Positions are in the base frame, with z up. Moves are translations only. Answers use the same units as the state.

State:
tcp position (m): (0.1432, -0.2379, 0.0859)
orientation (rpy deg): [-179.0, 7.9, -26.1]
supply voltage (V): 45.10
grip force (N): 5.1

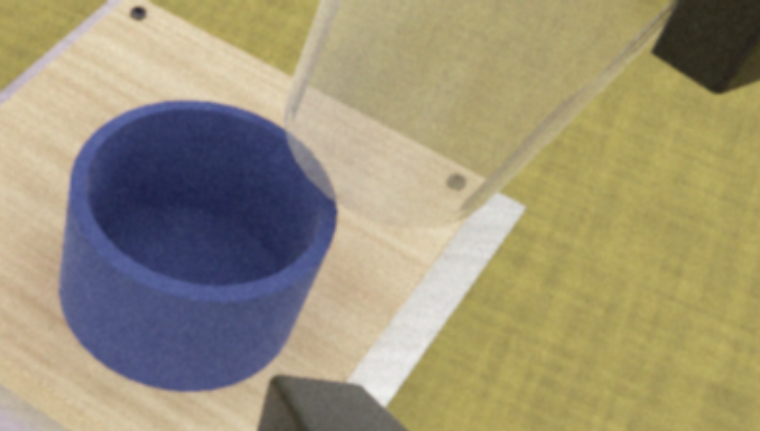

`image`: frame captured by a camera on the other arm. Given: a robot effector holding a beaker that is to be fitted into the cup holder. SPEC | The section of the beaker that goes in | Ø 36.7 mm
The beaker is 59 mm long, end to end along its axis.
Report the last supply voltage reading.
45.10 V

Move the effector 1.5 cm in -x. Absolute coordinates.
(0.1282, -0.2379, 0.0859)

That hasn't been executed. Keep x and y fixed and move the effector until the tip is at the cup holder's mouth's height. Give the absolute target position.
(0.1432, -0.2379, 0.0772)
